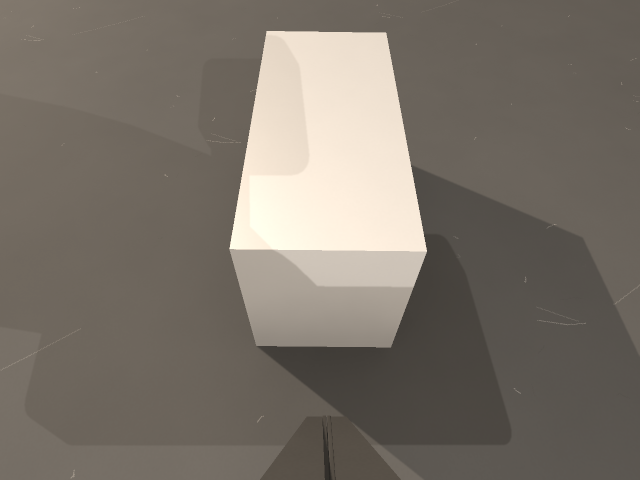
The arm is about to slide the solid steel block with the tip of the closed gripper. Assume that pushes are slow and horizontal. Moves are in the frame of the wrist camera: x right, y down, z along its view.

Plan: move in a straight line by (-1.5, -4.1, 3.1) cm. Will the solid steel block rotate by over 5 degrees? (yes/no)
yes
